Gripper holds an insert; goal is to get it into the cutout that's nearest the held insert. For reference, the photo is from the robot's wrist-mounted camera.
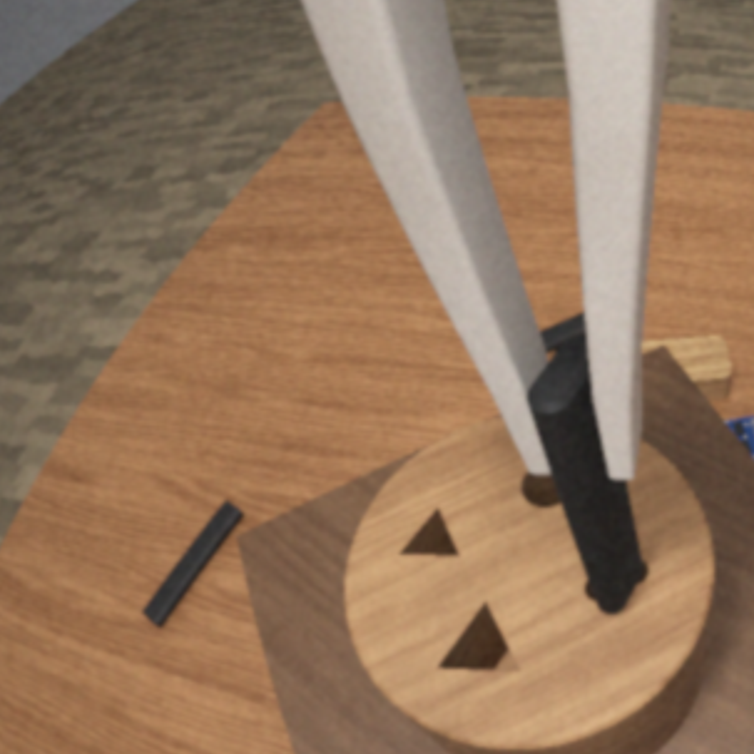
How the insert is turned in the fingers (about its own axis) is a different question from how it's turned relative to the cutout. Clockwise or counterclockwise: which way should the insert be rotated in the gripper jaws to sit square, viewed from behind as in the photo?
Counterclockwise

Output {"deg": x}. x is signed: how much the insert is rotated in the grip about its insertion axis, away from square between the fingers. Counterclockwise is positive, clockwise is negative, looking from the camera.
{"deg": -19}

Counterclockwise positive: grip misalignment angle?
-19°

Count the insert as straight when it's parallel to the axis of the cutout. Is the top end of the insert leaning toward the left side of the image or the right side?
Left side

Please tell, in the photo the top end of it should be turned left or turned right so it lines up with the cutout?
right

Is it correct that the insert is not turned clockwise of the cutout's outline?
Yes

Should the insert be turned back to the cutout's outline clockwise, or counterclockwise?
clockwise

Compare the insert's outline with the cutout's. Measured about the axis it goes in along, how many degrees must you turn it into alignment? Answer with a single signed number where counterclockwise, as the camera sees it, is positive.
-35 degrees

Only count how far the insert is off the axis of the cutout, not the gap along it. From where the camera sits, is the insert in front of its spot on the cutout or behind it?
in front
